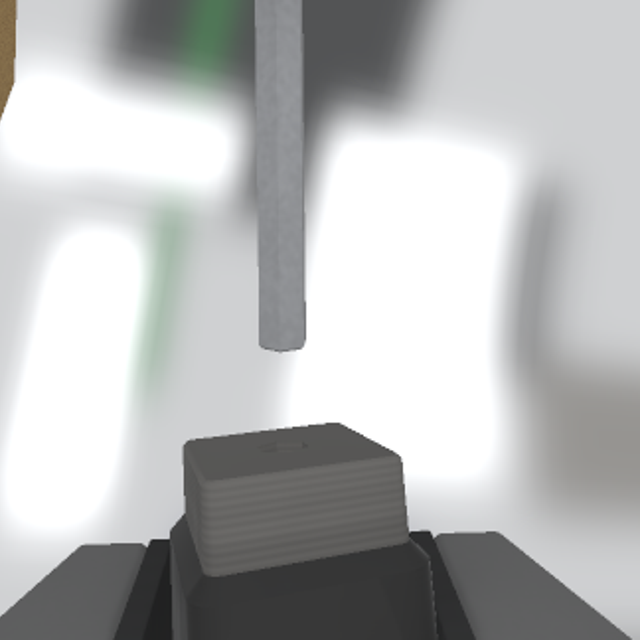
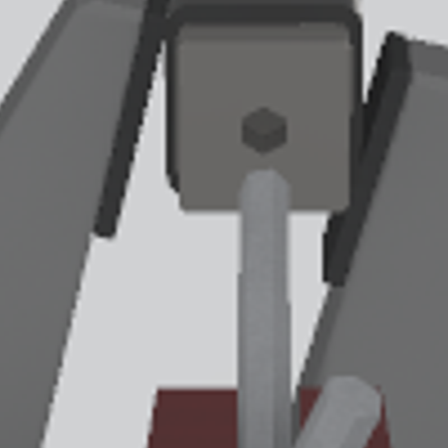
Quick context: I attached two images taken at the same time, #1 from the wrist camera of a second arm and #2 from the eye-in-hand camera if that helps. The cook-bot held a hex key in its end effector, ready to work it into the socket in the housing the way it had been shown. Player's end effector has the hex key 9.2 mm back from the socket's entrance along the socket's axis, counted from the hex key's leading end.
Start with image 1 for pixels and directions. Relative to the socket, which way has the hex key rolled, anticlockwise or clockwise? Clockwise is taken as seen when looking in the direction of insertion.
Clockwise
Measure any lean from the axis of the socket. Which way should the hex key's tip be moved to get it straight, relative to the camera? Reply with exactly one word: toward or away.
toward
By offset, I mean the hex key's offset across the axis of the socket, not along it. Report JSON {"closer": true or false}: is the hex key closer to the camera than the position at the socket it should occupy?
{"closer": true}
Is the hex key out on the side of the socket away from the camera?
No
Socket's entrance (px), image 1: (282, 446)
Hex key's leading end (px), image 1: (283, 345)
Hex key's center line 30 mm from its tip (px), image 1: (279, 19)
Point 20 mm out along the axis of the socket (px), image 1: (269, 231)
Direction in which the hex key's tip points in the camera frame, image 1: [0.01, 1.00, 0.02]
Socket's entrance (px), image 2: (263, 130)
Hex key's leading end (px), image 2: (264, 186)
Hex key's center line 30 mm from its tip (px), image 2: (263, 381)
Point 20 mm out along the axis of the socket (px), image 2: (263, 203)
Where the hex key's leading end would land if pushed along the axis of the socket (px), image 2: (264, 153)
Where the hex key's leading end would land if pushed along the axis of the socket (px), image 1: (289, 452)
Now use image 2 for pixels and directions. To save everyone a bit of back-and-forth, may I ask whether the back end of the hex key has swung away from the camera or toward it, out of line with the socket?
Away
